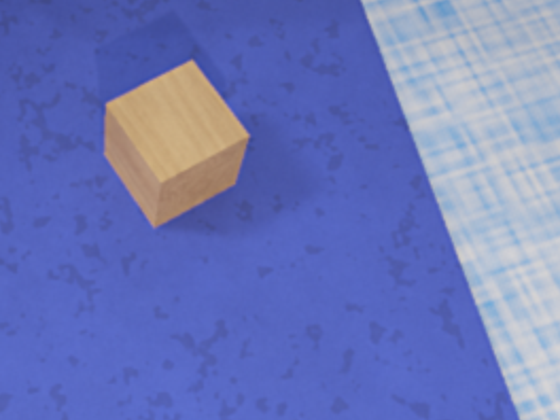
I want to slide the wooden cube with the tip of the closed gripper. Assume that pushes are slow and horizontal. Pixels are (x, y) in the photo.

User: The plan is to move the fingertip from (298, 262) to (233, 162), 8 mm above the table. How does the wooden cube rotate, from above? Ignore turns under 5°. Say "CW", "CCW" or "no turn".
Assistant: CCW
